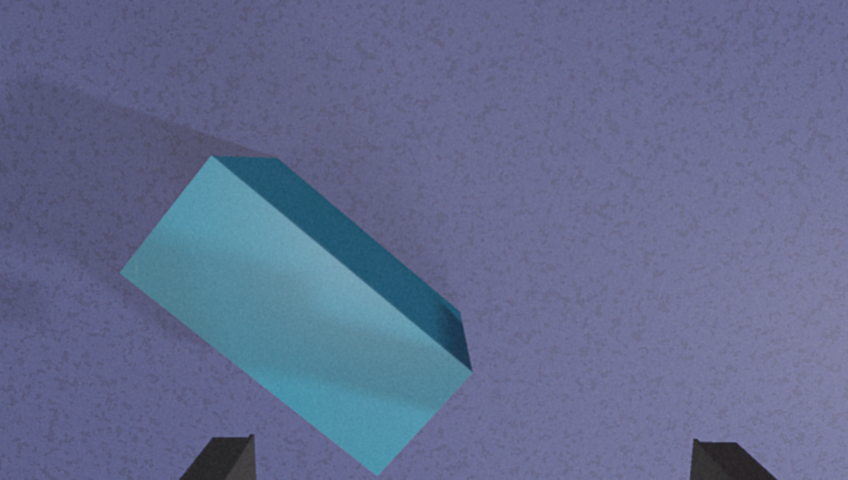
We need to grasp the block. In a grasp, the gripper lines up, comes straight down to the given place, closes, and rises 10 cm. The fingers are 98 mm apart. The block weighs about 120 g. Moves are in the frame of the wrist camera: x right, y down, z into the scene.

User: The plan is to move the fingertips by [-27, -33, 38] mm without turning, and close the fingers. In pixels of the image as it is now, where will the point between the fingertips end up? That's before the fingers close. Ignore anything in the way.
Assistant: [371, 296]

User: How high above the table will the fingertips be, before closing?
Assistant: 13 mm

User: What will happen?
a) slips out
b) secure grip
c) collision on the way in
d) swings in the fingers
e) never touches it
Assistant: b
